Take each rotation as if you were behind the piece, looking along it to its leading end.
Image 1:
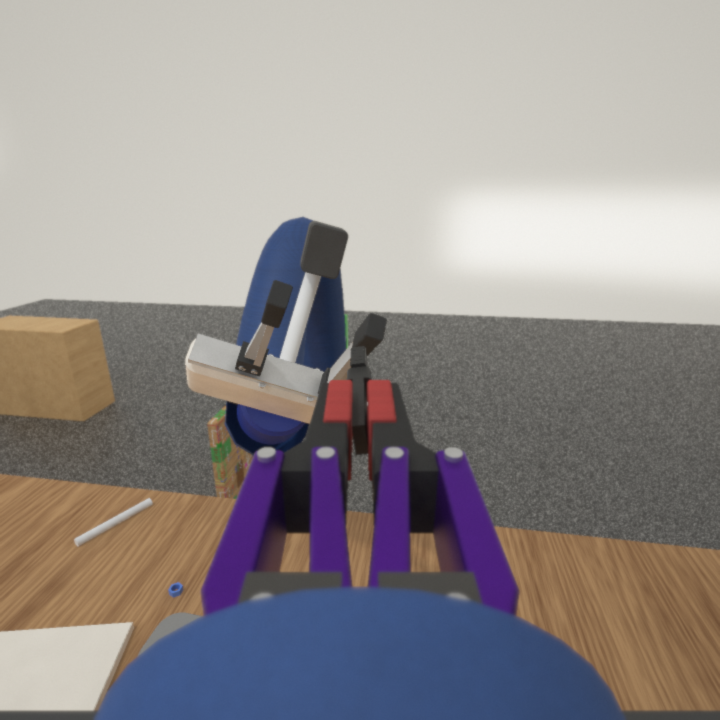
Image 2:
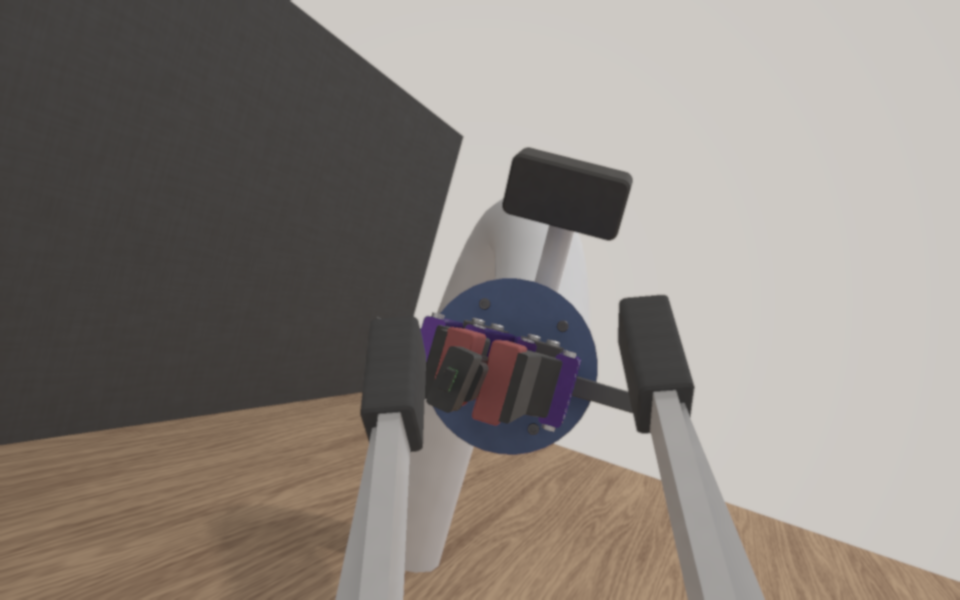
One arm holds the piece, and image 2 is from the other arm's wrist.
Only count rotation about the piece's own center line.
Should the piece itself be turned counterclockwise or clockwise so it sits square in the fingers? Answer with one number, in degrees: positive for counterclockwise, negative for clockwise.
-7

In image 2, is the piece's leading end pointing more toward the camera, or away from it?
Toward

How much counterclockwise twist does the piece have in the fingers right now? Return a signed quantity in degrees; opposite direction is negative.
7
